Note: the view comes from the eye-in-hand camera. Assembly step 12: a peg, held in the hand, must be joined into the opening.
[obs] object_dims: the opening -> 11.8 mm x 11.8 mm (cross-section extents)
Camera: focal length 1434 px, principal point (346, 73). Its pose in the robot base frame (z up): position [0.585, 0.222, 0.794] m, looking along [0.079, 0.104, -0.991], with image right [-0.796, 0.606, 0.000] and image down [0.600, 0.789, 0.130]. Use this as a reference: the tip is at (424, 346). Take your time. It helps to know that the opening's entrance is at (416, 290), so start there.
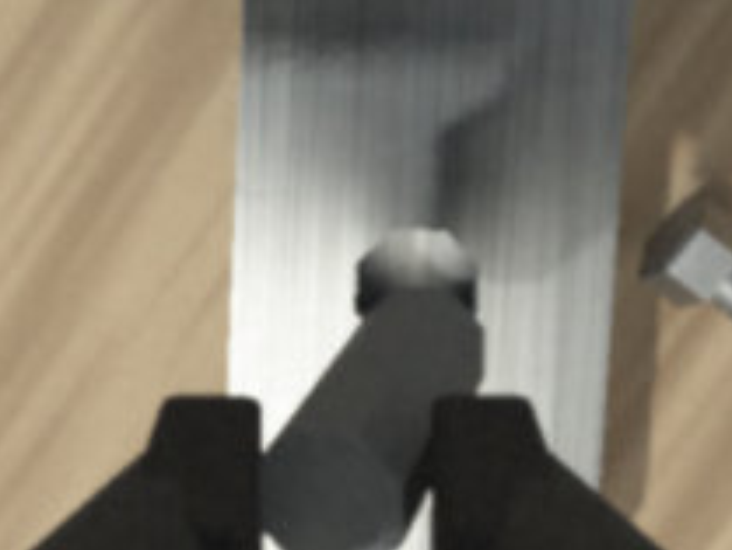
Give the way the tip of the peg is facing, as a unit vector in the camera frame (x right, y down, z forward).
[0.29, -0.21, 0.94]
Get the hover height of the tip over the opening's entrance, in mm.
18.0 mm
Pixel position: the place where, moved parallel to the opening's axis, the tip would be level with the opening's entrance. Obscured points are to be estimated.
(414, 285)
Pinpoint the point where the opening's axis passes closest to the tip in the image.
(427, 351)
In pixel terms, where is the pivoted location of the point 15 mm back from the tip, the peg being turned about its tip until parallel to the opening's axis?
(435, 412)
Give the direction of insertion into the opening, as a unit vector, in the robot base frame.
[0.00, 0.00, -1.00]
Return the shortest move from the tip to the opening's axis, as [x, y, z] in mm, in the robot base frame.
[0.1, 0.5, 0.0]
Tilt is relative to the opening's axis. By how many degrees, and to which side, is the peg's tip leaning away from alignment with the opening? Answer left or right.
17 degrees, right
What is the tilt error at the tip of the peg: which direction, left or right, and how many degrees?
Right, 17°
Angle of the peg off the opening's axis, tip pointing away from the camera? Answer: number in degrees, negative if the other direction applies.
-2
